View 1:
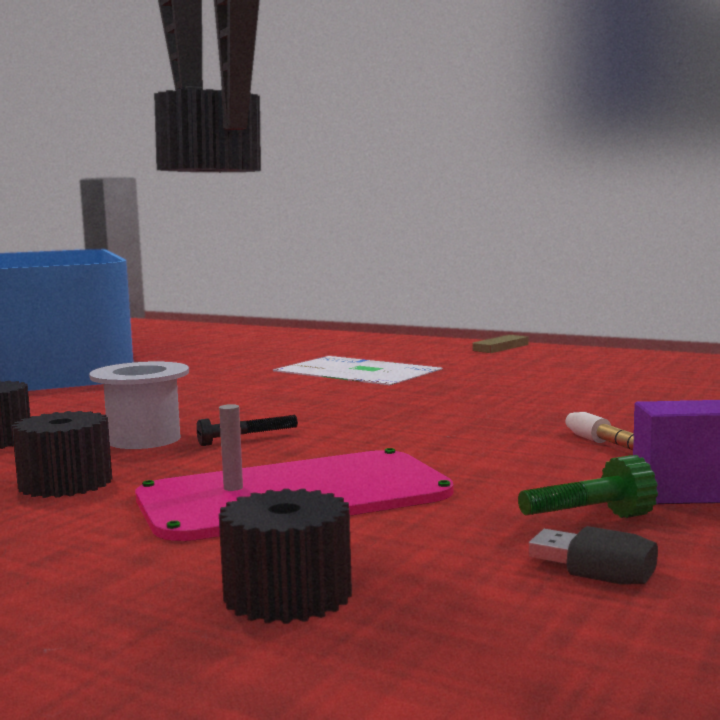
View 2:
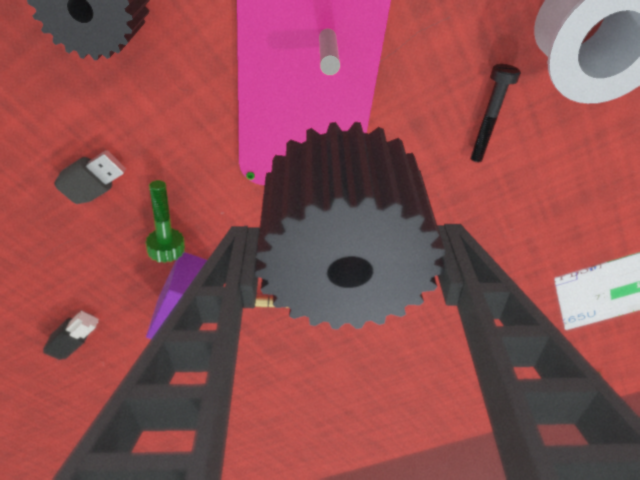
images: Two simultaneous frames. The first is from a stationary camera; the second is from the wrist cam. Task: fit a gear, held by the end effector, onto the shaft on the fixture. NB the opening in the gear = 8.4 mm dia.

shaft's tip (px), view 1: (229, 406)
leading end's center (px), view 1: (209, 170)
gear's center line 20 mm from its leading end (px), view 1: (207, 107)
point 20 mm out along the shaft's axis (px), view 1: (226, 349)
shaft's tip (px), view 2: (330, 65)
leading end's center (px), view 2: (342, 191)
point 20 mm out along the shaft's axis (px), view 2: (332, 89)
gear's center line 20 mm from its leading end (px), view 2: (348, 257)
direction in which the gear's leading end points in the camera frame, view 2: [-0.02, -0.68, 0.73]
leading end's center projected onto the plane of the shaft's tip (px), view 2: (330, 57)
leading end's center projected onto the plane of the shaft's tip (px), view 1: (221, 407)

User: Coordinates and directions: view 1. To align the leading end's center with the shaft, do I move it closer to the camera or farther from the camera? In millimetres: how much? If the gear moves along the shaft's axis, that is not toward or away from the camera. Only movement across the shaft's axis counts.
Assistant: farther, 0.8 mm

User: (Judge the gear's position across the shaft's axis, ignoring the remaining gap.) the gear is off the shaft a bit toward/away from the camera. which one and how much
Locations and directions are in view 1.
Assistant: toward, 0.8 mm

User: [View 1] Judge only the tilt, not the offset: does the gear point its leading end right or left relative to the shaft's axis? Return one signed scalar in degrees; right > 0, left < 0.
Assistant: -2

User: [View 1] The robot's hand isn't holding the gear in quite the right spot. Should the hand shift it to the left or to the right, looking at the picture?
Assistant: It should shift it to the right.

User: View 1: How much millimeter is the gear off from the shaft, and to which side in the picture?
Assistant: 2.6 mm to the left
